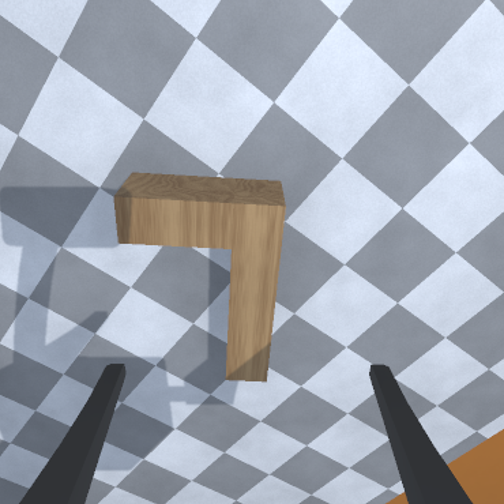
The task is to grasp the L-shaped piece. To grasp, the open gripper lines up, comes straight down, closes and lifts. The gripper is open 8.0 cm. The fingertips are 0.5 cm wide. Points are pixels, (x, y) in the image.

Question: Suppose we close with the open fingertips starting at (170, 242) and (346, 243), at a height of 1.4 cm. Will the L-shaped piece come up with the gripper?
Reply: Yes
